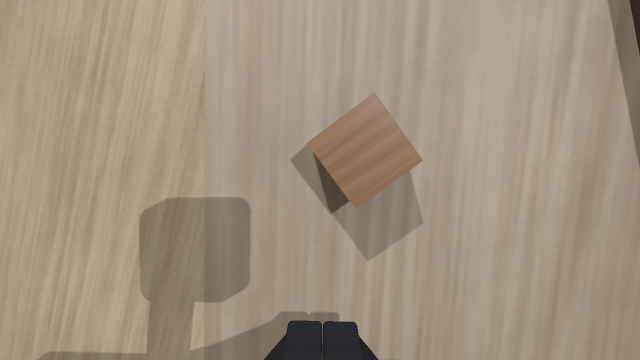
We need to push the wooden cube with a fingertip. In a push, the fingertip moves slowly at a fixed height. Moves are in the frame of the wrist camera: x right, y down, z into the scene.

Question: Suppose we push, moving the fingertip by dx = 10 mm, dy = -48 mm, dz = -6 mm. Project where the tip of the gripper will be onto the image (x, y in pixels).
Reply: [355, 187]

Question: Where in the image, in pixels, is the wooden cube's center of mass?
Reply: [361, 150]

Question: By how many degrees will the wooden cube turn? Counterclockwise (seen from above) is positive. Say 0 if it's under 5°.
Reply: 0
